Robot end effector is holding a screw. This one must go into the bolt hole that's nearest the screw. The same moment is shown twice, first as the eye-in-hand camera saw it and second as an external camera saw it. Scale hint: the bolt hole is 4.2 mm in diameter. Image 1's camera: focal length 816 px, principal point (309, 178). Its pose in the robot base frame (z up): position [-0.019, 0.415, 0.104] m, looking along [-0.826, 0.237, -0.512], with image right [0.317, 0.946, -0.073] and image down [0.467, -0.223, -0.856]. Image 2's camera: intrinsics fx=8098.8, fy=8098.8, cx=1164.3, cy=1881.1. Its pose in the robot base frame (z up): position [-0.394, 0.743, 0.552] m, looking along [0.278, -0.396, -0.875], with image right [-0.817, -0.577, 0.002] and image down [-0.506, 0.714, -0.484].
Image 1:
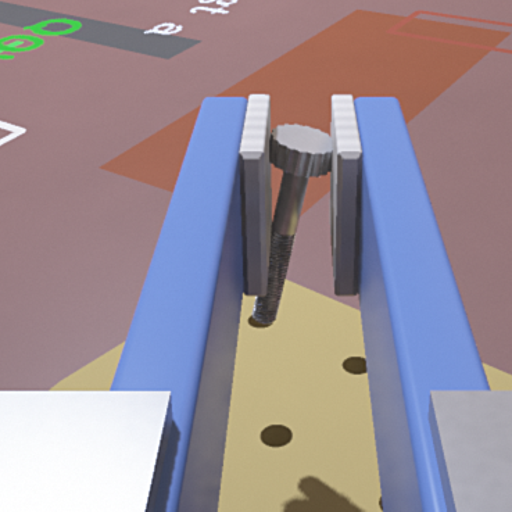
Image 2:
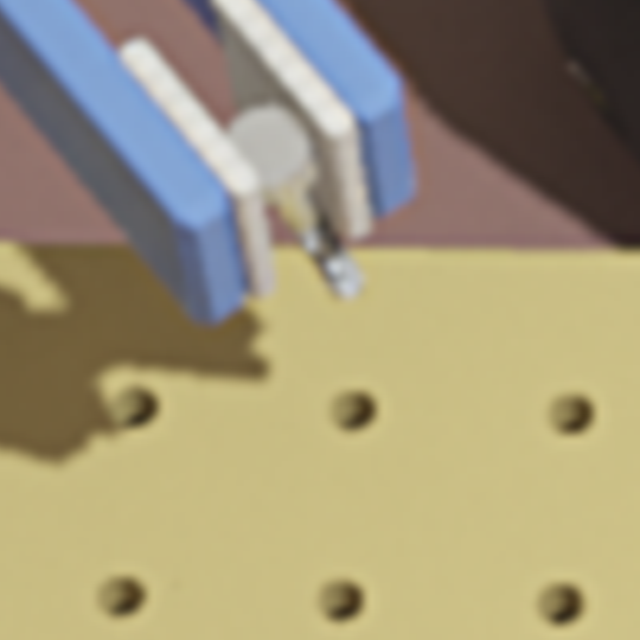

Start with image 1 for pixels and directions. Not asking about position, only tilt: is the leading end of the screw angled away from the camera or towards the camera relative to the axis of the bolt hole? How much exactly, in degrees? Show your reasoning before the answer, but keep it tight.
If it were straight, the screw would be seen about 55° from end-on
It's seen about 54° from end-on
Its rear end leans 55 - 54 = 1° towards the camera, so its leading end points away from the camera
Answer: 1° away
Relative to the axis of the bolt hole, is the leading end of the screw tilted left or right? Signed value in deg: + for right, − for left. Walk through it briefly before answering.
Leading end at (263, 317)
20 mm back along its center line: (297, 167)
If it were straight, that would be at (260, 162)
The difference has a component of 37.0 px right
At about 9.27 px/mm, that's 37.0 / 9.27 = 4.0 mm
Its rear end leans asin(4.0 / 20) = 12° that way, so its leading end points left
Answer: -12
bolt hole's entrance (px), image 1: (276, 435)
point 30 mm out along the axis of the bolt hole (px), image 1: (273, 228)
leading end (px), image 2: (345, 283)
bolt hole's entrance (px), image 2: (353, 410)
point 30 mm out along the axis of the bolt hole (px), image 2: (317, 208)
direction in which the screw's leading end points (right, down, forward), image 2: [0.17, 0.26, 0.95]
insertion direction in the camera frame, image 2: [0.00, 0.37, 0.93]
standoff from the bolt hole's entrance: 18.1 mm
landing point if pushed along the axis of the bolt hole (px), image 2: (366, 403)
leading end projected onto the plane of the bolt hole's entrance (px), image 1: (266, 435)
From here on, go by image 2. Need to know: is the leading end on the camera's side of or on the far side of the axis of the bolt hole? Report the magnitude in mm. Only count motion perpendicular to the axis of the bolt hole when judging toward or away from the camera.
0.5 mm to the far side
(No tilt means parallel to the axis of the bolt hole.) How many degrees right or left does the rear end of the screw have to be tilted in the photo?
11° right.
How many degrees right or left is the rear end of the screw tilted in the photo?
11° left.
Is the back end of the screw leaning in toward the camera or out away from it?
toward
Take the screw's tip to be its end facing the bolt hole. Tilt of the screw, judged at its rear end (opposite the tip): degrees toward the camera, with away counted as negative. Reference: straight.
4°
